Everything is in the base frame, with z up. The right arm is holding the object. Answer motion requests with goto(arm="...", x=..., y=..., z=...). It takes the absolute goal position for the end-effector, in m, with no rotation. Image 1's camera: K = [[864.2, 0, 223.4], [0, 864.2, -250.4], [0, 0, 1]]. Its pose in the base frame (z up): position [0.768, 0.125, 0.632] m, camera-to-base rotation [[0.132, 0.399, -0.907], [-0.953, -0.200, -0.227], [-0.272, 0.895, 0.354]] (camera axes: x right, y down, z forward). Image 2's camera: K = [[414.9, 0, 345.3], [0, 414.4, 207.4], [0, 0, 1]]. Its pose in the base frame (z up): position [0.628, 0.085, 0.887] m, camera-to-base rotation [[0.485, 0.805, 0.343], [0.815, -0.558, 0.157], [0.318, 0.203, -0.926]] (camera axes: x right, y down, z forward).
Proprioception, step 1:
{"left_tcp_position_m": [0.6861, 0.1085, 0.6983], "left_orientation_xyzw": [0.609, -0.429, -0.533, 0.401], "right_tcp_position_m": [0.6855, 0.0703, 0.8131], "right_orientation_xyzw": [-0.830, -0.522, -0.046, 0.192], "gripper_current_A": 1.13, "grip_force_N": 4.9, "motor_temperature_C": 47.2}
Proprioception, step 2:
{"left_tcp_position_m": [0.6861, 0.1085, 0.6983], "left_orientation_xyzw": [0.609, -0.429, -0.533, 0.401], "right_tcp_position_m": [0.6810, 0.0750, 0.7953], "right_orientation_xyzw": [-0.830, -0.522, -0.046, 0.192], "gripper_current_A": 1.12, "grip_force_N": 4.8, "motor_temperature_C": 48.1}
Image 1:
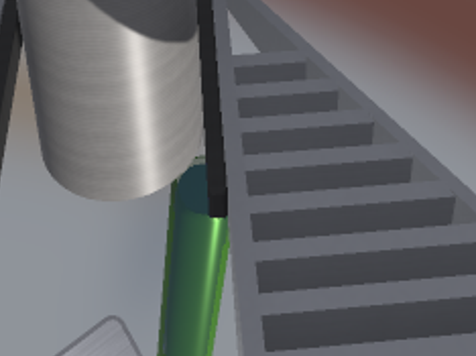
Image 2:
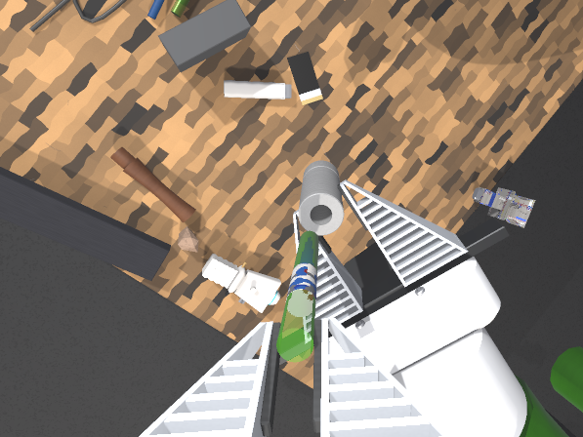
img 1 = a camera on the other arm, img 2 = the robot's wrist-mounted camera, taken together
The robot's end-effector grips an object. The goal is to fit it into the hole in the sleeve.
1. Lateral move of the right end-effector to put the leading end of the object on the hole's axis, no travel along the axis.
goto(arm="right", x=0.6748, y=0.0840, z=0.7982)
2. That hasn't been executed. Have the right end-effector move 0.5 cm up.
goto(arm="right", x=0.6810, y=0.0750, z=0.8003)
